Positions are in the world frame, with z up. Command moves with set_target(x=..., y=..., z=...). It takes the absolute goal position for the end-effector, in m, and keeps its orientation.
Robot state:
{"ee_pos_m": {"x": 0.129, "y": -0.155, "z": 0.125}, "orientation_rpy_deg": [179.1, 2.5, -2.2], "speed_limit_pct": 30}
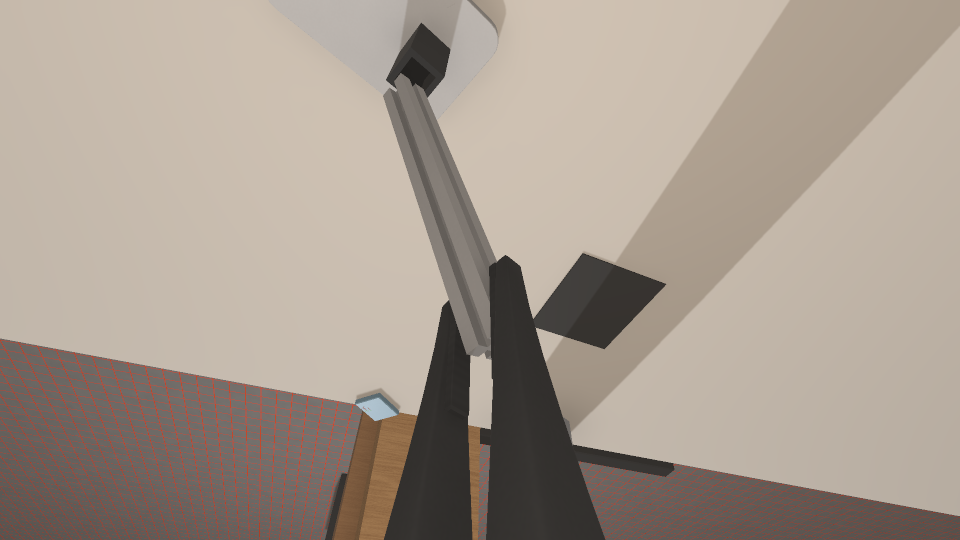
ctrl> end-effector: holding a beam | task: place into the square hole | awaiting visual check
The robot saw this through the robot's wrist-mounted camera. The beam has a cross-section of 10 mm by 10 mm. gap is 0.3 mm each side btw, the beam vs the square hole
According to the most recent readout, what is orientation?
[179.1, 2.5, -2.2]
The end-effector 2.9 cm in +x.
set_target(x=0.158, y=-0.155, z=0.125)
